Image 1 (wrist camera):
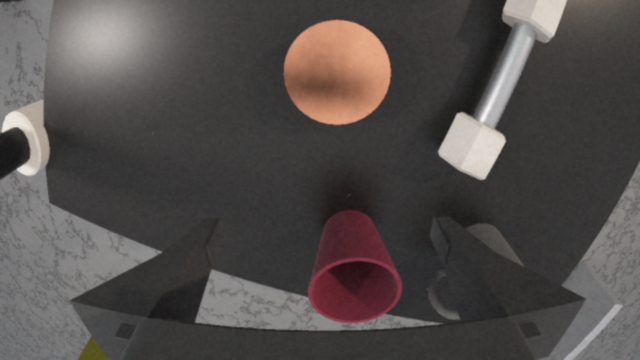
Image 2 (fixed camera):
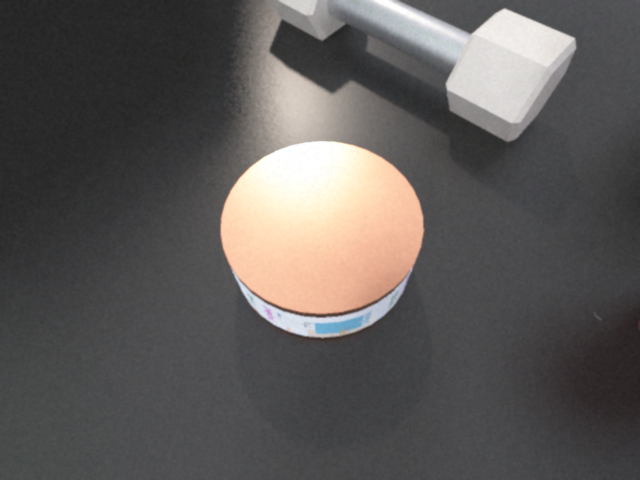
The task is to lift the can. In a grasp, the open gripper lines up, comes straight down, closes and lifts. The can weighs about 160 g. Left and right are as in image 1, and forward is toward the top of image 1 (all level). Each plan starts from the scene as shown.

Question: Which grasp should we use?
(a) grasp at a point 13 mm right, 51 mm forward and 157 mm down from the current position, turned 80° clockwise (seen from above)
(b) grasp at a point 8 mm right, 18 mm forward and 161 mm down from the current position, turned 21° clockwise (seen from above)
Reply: (a)
